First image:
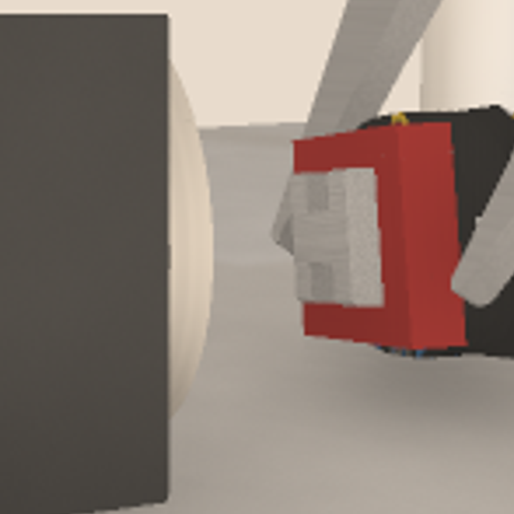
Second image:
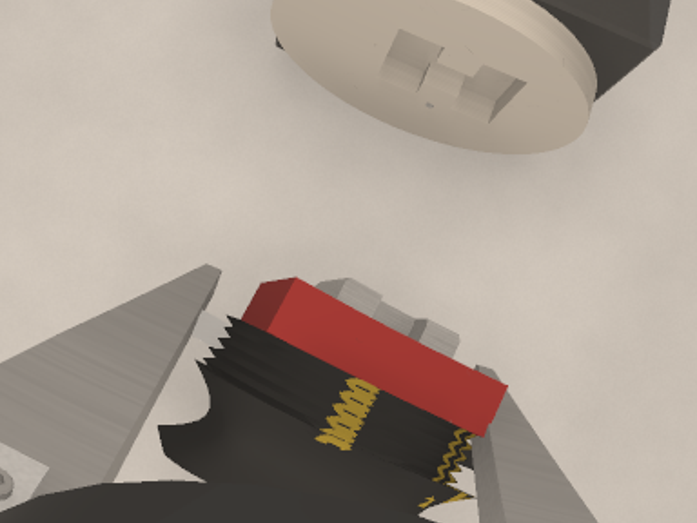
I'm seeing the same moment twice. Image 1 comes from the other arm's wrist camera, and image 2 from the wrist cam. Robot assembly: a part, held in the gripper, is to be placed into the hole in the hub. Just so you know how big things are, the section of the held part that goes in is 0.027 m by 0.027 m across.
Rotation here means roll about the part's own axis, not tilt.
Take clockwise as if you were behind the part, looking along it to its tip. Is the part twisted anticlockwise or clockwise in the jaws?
clockwise

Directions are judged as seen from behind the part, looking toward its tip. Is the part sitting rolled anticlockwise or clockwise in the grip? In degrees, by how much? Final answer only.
clockwise, 9 deg

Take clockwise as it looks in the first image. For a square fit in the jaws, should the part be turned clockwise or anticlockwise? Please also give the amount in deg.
clockwise, 9 deg

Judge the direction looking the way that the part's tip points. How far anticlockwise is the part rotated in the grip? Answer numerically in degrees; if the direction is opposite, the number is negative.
-9
